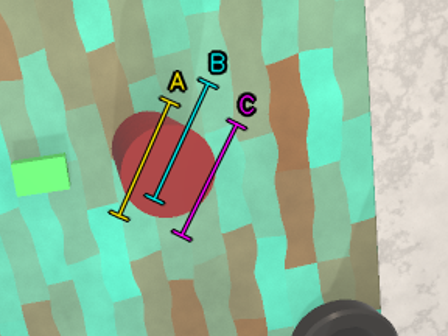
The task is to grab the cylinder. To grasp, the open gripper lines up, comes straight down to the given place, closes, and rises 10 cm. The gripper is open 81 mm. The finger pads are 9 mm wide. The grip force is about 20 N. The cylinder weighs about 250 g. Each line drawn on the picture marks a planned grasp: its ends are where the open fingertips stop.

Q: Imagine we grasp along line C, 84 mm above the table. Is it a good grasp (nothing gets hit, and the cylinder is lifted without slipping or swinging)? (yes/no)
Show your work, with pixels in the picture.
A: Open fingertips: (181, 235) and (236, 124)
Way in: clear.
The fingers overlap it by 16 mm from their tips.
They meet a corner or a slope.
That's too steep for friction to hold.
Answer: no
